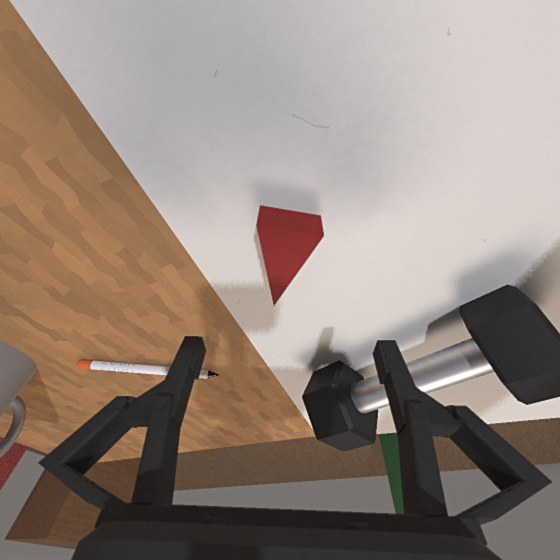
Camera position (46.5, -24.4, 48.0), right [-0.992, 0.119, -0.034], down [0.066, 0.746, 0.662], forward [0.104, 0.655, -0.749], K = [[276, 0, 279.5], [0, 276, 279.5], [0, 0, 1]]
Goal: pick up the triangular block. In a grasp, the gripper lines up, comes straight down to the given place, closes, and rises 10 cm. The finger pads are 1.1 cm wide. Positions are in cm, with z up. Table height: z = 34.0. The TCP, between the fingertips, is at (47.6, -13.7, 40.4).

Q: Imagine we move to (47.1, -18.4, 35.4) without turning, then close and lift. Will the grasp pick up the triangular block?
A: No.
